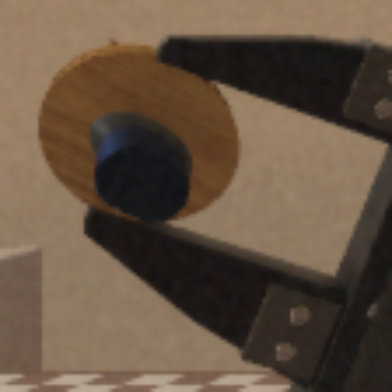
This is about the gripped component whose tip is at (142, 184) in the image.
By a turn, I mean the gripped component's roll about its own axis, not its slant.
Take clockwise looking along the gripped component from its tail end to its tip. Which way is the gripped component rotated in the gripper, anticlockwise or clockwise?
anticlockwise
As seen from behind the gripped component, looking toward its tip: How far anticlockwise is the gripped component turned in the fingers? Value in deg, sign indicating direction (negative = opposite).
8
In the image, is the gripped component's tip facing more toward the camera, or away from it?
toward
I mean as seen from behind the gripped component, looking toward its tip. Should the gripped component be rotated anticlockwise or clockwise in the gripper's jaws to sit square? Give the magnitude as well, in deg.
clockwise, 8°
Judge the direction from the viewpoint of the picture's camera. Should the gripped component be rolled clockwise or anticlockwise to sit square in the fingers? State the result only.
anticlockwise
